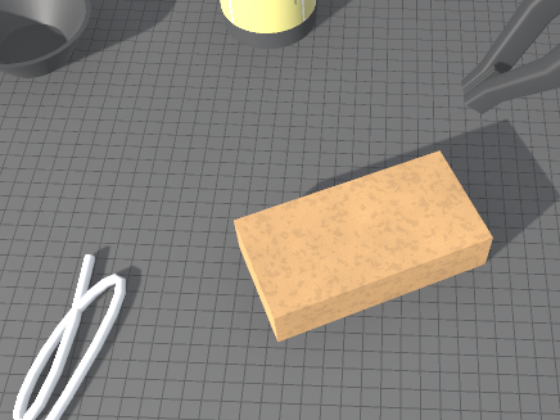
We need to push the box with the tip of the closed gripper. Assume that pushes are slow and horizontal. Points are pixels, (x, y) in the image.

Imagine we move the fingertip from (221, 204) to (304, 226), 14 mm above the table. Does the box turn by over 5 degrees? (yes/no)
yes
